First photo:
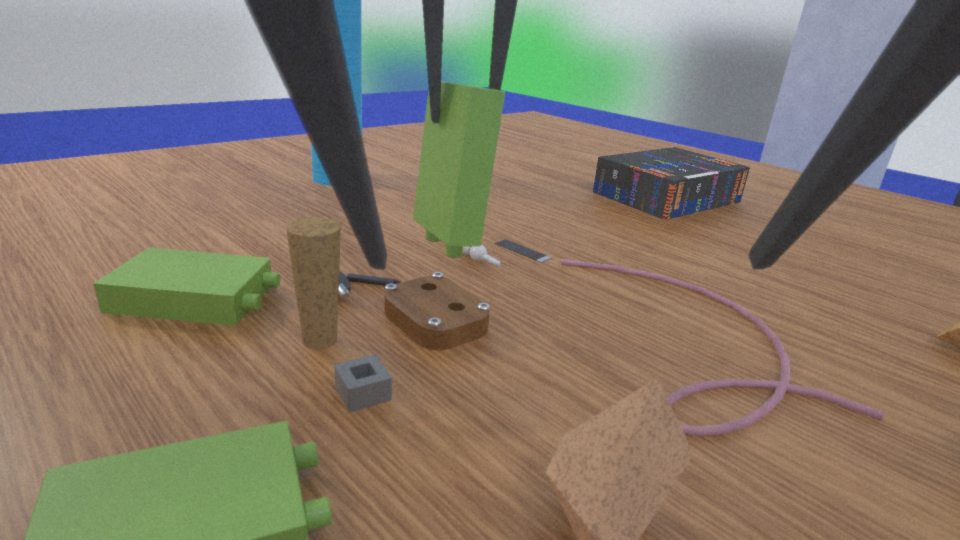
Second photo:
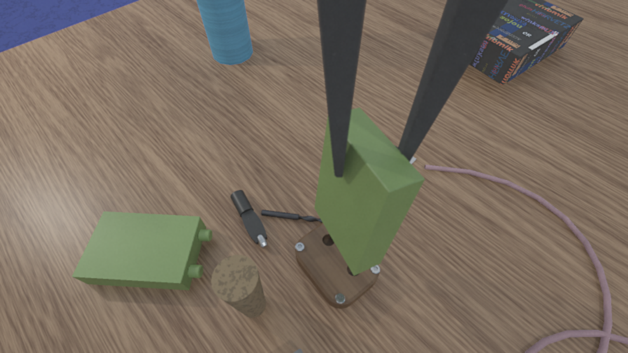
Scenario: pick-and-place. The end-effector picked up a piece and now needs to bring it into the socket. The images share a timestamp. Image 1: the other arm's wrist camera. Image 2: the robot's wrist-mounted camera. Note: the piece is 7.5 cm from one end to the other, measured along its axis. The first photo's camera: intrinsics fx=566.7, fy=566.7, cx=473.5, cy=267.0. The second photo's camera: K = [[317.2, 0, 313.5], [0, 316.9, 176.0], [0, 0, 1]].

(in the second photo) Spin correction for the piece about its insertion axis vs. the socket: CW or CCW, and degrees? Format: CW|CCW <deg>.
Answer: CCW 12

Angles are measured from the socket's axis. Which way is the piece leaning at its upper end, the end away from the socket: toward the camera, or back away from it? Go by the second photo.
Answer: Back away from it

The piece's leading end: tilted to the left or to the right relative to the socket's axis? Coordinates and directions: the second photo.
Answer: left

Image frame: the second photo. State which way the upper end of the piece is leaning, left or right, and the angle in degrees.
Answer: Right, 3 degrees

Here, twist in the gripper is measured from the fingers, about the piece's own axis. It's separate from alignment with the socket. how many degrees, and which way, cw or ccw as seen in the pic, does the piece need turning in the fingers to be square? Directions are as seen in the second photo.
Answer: 26° cw

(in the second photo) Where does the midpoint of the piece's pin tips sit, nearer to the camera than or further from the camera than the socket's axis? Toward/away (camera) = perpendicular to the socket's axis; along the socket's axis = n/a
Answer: nearer

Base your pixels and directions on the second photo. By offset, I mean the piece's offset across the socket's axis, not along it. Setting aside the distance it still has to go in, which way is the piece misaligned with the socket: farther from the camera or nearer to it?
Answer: Nearer
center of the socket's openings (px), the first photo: (442, 296)
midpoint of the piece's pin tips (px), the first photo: (442, 247)
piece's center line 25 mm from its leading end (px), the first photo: (449, 196)
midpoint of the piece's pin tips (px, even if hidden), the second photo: (343, 241)
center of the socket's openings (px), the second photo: (340, 254)
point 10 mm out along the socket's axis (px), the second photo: (342, 248)
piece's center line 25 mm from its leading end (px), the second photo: (350, 216)
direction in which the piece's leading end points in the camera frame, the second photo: [-0.08, 0.66, 0.75]
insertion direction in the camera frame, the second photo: [0.00, 0.56, 0.83]
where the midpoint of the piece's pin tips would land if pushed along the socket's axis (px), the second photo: (339, 259)
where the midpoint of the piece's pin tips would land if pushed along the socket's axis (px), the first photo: (440, 299)

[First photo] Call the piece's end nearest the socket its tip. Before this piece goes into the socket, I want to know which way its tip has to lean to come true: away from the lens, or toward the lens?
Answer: Away from the lens

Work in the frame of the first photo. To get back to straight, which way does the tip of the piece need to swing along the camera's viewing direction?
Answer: Away from the camera
